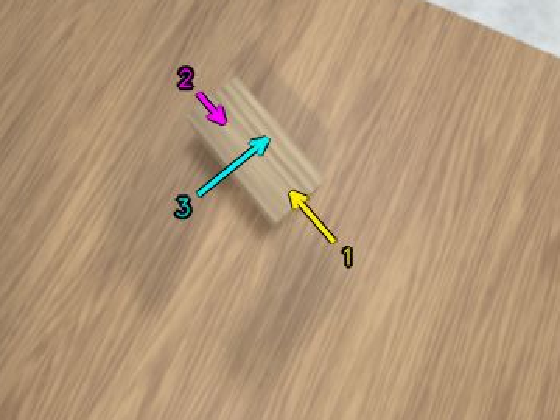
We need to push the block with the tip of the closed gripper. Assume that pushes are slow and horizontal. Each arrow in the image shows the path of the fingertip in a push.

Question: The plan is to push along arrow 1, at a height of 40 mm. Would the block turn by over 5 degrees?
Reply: No
